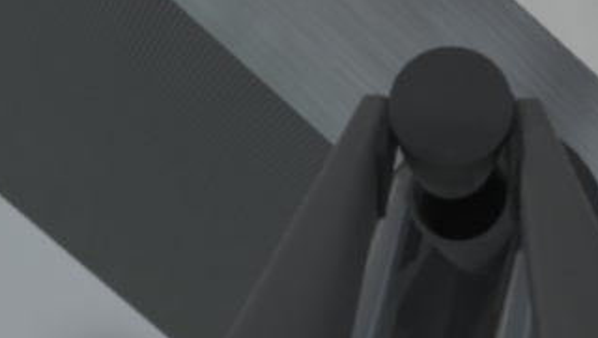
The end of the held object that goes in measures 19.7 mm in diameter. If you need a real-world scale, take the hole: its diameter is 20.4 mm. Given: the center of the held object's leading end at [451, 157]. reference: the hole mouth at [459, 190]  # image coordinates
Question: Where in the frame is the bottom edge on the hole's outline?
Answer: [460, 241]
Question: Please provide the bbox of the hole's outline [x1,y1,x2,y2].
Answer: [412, 143, 507, 241]
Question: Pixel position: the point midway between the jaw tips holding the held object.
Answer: [451, 121]
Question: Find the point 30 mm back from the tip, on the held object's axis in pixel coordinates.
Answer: [450, 105]
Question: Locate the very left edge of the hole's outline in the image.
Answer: [412, 193]
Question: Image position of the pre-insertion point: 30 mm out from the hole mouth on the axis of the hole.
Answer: [430, 146]
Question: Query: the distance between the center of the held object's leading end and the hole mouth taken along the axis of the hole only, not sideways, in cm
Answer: 1.06 cm
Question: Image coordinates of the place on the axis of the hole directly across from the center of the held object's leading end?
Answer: [450, 176]
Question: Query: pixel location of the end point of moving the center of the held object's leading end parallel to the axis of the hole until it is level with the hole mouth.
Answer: [460, 172]
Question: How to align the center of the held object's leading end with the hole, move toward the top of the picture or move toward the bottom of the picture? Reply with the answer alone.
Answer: Down
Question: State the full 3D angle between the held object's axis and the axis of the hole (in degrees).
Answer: 11°
